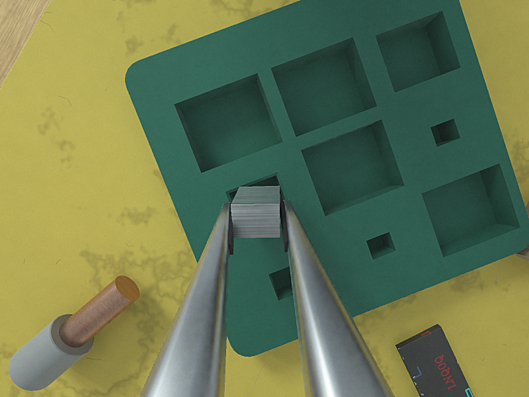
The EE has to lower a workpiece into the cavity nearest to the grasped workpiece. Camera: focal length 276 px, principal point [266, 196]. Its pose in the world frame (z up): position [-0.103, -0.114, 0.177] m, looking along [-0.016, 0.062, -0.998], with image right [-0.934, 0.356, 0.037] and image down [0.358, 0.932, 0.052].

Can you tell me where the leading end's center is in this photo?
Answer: [260, 200]

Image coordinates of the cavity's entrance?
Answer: [260, 203]

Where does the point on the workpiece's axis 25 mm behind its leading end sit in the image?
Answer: [256, 218]

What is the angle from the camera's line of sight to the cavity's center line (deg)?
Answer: 4 degrees

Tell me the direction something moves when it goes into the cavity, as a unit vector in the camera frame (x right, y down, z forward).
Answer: [-0.04, -0.05, 1.00]

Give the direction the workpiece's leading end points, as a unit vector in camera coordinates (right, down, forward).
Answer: [0.05, -0.32, 0.95]

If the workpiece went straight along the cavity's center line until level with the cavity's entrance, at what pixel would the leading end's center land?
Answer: [260, 199]

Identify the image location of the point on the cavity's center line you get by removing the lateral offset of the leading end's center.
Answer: [260, 204]

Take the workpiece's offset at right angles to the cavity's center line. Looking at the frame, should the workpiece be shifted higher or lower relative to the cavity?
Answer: Lower

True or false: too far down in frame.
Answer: False

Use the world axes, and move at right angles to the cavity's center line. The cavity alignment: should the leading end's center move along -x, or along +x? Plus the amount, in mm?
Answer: +x, 0.8 mm

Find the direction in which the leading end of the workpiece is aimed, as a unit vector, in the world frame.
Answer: [-0.18, -0.22, -0.96]

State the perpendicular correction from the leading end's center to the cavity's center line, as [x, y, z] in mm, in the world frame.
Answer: [0.8, 2.1, 0.0]

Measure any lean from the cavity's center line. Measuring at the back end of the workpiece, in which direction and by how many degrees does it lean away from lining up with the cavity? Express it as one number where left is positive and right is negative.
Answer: +5°

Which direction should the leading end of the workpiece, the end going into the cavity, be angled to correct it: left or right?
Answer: left

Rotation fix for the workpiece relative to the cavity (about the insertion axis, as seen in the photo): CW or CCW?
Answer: CCW

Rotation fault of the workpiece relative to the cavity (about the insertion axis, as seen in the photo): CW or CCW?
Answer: CW

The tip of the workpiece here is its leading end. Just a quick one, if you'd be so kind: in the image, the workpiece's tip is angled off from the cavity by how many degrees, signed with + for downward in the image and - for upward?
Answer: -16°
